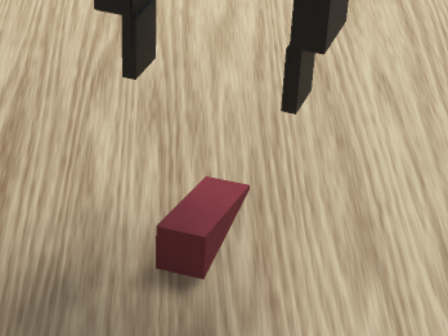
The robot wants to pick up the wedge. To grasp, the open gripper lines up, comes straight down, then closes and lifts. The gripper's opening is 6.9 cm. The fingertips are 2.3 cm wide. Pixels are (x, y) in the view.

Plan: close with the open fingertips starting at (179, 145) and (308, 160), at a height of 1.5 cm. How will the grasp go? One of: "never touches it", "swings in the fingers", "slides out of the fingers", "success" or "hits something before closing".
never touches it
